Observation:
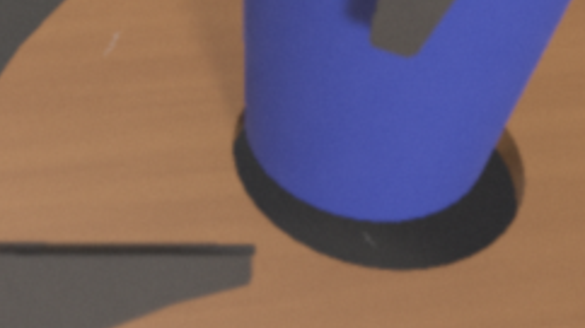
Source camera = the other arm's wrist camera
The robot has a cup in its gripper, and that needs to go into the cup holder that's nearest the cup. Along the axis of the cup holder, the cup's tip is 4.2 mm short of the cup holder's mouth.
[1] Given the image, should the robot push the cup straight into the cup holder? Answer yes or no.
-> Yes. It's lined up and straight, so slide it straight in.

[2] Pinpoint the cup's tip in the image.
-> (365, 130)

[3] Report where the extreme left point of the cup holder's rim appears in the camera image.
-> (235, 123)

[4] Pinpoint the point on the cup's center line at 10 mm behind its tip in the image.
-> (379, 72)

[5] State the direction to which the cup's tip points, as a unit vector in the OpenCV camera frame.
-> [-0.10, 0.66, 0.75]

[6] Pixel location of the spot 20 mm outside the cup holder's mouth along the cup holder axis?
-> (409, 41)

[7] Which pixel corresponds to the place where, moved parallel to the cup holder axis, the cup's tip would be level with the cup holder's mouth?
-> (360, 154)
